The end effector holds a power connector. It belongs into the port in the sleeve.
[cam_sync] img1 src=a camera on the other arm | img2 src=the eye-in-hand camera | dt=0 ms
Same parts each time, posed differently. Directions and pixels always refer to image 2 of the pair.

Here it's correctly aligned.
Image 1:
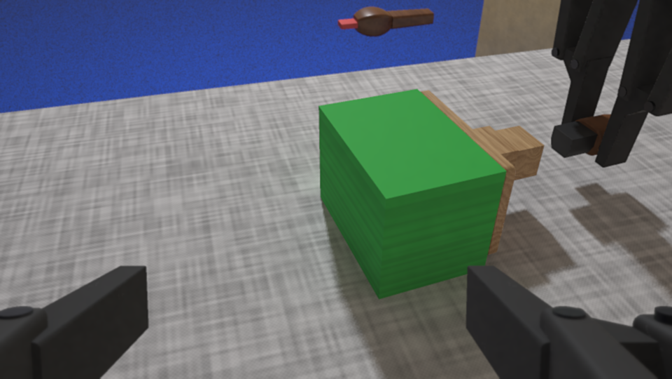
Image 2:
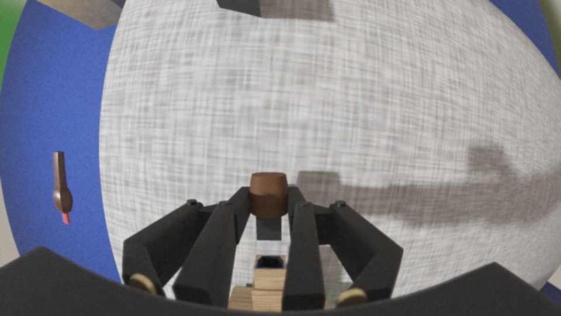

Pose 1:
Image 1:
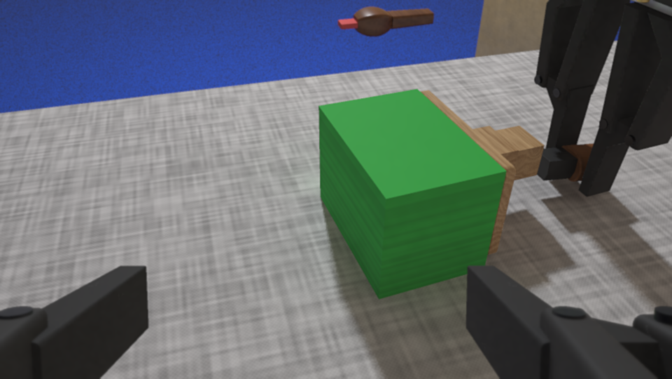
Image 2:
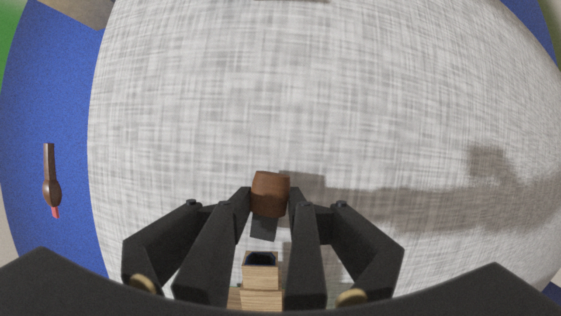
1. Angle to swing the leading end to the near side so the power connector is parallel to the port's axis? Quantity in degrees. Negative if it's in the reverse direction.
-1
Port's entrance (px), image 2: [260, 258]
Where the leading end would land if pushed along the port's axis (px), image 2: [263, 249]
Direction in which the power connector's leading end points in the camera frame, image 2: [-0.15, 0.99, 0.06]
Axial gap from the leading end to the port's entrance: 9.2 mm

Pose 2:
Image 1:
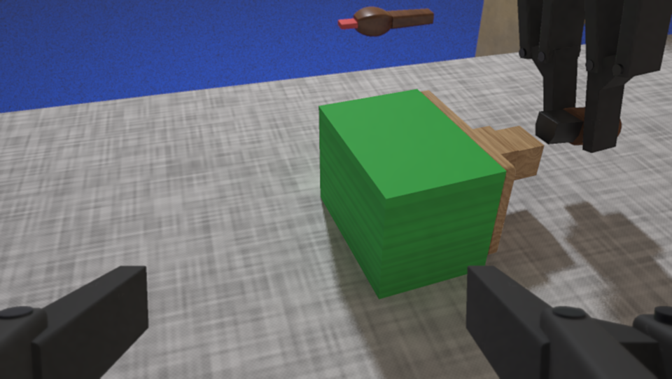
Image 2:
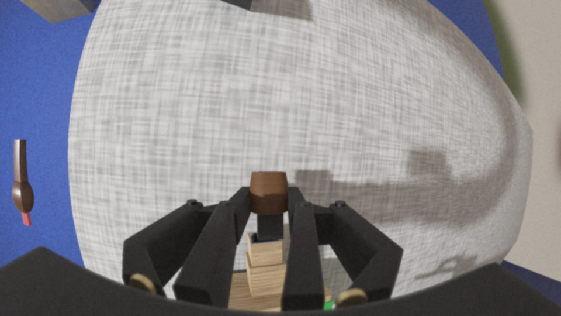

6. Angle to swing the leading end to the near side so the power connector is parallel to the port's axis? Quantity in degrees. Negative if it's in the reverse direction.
-7
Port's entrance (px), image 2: [263, 237]
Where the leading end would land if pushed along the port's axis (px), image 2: [269, 245]
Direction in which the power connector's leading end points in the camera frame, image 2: [0.00, 1.00, -0.04]
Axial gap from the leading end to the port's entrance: 5.6 mm

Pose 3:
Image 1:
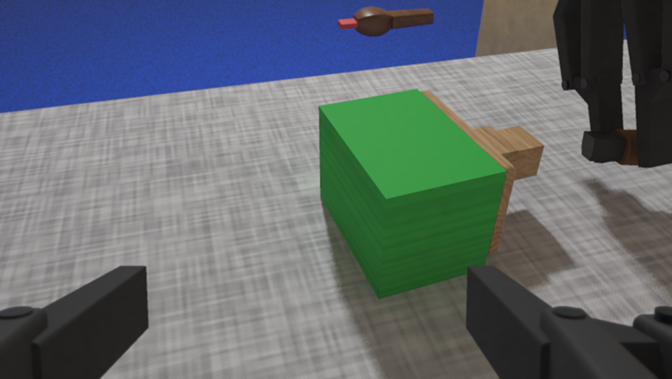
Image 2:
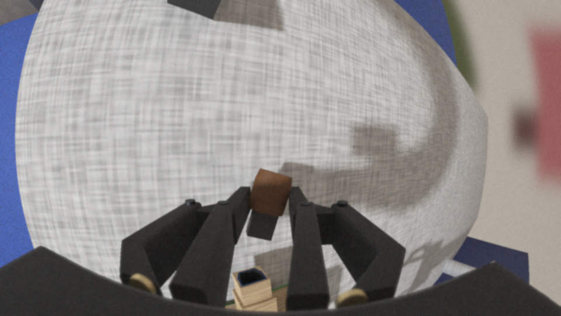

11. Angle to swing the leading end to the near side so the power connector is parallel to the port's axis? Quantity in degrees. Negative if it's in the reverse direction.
-7
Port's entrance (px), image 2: [250, 276]
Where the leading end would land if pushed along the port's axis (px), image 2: [261, 273]
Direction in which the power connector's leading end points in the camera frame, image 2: [-0.29, 0.96, -0.05]
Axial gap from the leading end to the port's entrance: 28.7 mm

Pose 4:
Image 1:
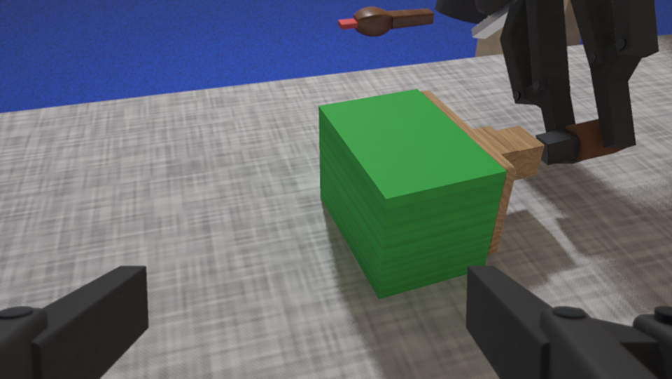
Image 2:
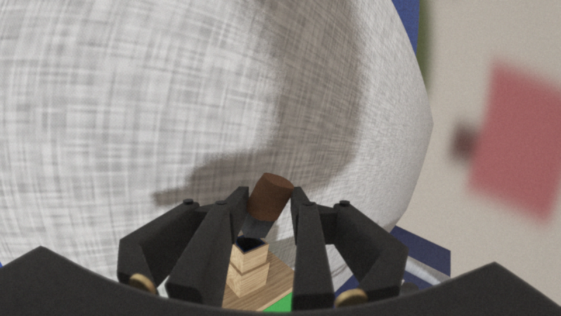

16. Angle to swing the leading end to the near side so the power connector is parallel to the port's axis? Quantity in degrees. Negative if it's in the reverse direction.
0
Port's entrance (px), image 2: [248, 241]
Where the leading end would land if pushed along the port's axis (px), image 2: [250, 240]
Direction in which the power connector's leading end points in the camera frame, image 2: [-0.45, 0.86, 0.23]
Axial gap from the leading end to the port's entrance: 6.8 mm
